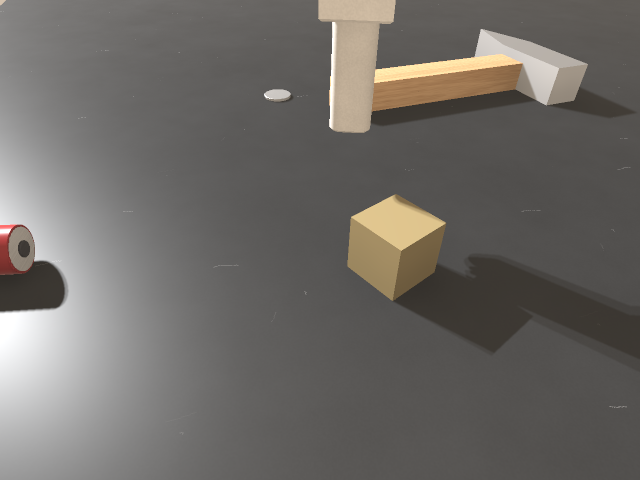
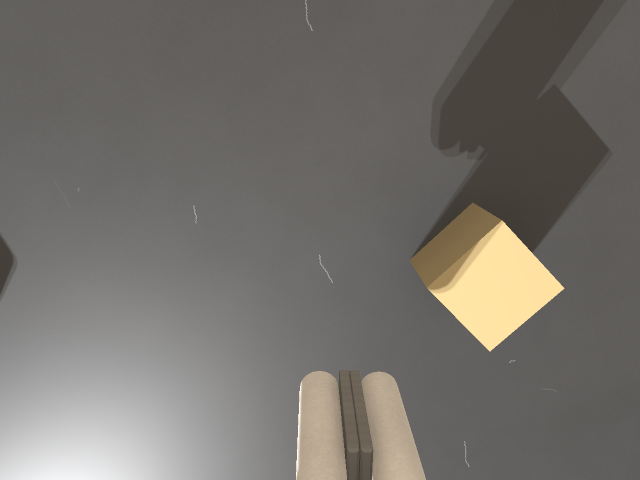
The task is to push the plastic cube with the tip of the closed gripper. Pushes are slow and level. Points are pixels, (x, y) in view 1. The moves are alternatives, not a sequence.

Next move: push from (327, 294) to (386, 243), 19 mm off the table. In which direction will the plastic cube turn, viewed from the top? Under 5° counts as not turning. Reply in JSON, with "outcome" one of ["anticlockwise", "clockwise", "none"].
{"outcome": "none"}

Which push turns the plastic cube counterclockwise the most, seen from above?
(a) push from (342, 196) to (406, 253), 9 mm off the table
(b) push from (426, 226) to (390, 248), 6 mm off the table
(b)

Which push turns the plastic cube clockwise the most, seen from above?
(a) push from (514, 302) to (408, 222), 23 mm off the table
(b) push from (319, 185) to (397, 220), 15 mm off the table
(b)
